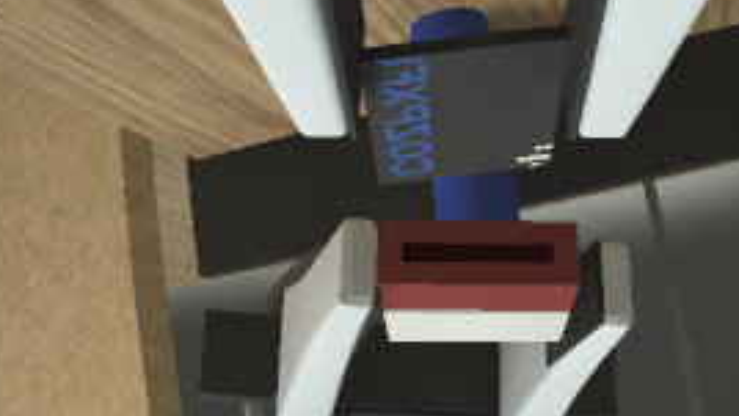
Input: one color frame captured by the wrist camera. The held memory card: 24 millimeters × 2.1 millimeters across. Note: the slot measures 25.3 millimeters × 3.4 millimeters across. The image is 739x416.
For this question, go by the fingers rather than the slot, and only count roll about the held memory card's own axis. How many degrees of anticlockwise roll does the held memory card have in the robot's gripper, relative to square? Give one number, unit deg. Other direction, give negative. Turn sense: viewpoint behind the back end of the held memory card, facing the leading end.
8
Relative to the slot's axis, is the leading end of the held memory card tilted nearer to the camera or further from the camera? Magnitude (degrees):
0°
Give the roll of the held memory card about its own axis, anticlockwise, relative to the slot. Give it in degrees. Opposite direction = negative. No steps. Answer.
8
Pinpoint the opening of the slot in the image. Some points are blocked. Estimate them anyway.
[478, 252]
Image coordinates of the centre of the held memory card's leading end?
[463, 168]
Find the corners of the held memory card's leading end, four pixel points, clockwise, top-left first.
[377, 172], [546, 151], [548, 164], [379, 186]
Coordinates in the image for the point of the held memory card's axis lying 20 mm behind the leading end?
[464, 96]
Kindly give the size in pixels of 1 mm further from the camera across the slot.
5.6
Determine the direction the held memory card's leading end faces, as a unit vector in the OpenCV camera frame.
[-0.02, 0.42, 0.91]
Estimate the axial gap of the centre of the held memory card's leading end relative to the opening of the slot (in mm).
28.2 mm
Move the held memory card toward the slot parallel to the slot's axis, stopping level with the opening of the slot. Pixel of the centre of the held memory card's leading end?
[461, 243]
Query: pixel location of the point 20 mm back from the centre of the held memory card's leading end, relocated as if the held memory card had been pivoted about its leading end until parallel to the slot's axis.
[465, 96]
